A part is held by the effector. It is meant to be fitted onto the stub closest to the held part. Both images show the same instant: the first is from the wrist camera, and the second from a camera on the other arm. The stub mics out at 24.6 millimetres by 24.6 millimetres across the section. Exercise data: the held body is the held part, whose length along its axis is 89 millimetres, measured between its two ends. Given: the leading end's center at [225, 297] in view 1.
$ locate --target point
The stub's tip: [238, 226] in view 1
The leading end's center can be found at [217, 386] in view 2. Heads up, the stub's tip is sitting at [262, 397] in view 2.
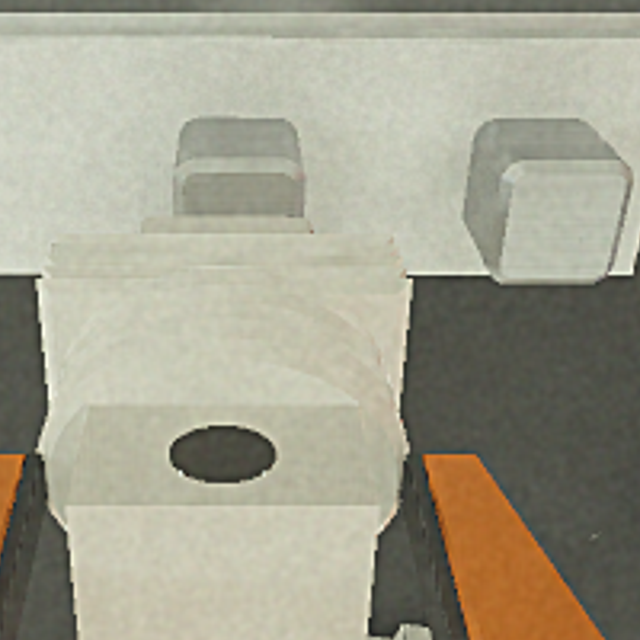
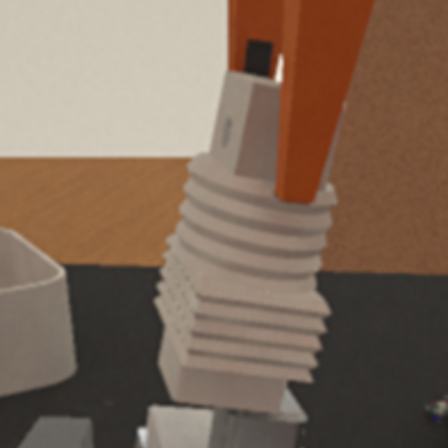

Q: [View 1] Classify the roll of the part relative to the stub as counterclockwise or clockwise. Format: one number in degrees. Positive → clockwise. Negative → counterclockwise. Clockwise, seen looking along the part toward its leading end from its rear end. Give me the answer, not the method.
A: -0.1
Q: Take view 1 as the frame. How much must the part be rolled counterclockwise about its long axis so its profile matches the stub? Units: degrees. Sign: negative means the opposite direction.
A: -0.1
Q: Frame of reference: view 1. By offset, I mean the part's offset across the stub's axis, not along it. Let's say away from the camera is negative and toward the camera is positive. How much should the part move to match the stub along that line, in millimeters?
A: +13.9 mm
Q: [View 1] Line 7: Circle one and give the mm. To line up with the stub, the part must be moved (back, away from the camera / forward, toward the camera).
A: Forward, toward the camera, 13.9 mm
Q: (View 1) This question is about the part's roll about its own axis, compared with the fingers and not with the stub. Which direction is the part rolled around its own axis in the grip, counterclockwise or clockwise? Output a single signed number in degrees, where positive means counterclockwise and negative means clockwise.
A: 0.0
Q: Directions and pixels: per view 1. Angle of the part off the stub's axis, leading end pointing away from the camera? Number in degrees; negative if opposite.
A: 2.9
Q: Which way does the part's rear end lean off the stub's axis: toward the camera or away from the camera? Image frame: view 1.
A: Toward
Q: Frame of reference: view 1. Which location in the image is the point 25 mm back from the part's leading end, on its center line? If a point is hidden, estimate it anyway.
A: [224, 355]
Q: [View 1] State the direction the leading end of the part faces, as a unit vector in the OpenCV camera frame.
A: [0.00, -0.52, 0.85]
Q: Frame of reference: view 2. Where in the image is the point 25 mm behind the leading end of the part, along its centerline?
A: [234, 308]
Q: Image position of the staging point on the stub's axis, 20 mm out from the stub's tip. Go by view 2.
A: [273, 335]
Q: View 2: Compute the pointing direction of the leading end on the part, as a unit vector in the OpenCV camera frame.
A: [-0.21, 0.92, 0.34]
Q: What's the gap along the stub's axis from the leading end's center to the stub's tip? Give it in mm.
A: 1.4 mm
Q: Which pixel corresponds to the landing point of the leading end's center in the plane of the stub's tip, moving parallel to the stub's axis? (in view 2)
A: [216, 391]
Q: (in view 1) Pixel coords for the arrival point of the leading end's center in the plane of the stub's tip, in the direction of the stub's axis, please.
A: [225, 294]
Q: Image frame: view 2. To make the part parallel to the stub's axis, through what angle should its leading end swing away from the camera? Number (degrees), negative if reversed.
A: 0.7
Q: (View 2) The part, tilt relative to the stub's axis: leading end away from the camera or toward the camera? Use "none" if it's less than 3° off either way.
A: none
